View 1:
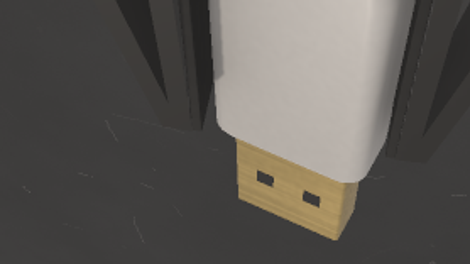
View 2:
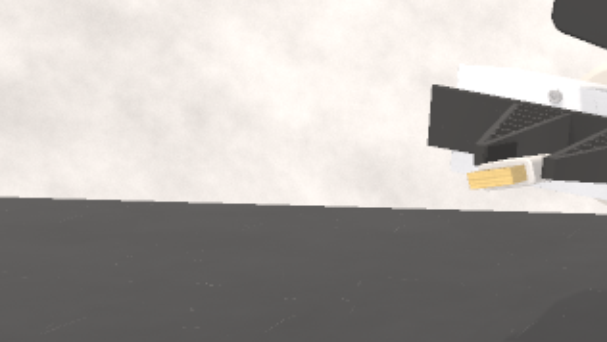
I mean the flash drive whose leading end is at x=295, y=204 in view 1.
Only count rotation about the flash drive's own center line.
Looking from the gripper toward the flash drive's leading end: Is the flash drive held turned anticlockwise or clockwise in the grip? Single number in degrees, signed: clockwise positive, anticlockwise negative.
17
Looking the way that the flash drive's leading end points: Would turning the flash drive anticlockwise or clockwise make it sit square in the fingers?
anticlockwise
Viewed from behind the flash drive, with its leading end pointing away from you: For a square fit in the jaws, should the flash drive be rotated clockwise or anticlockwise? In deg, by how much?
anticlockwise, 17°
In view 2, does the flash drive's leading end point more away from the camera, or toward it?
toward
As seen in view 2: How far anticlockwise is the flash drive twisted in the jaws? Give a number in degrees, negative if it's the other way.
17
